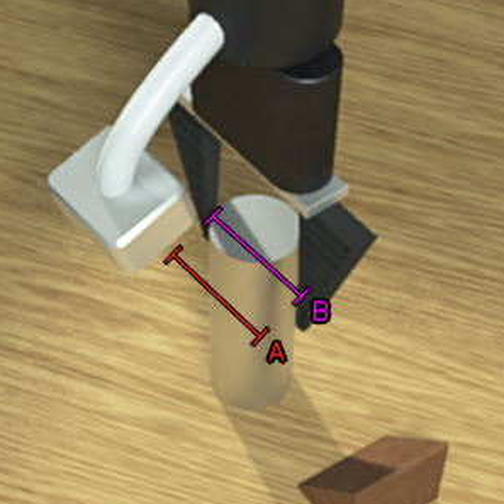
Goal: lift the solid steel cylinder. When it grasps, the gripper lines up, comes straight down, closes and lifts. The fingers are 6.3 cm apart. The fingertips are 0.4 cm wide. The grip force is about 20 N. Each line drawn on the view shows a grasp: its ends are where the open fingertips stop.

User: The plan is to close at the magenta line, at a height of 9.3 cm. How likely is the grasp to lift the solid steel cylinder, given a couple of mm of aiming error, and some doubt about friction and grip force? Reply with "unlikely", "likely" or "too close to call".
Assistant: likely
